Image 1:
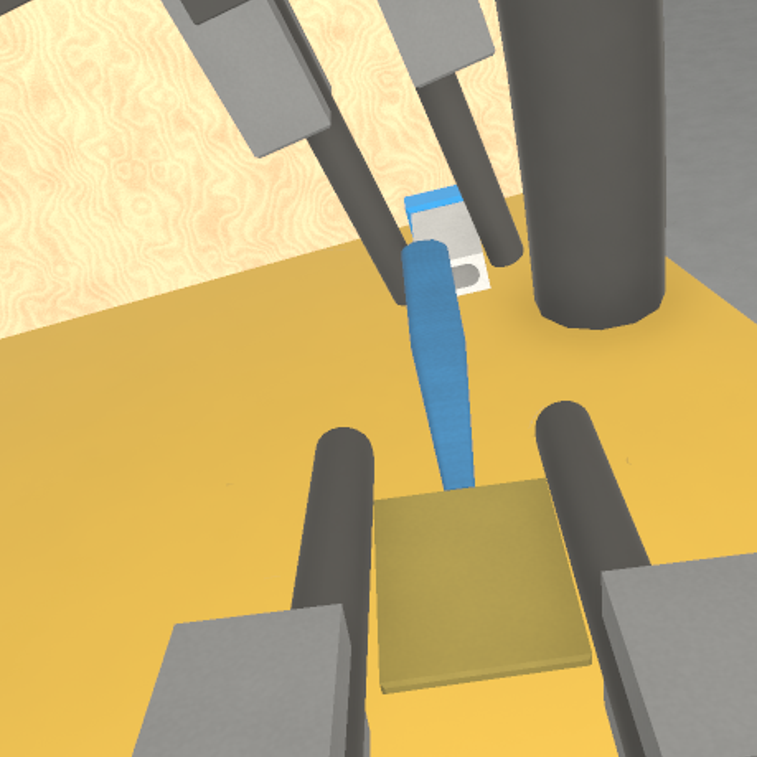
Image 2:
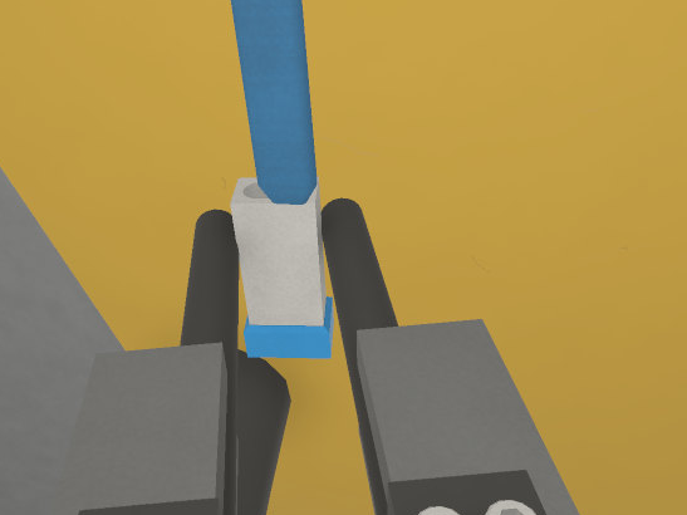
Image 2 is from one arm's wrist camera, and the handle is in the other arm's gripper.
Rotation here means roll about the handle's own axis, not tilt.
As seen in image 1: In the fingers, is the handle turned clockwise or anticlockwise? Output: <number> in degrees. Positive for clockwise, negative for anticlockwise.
0
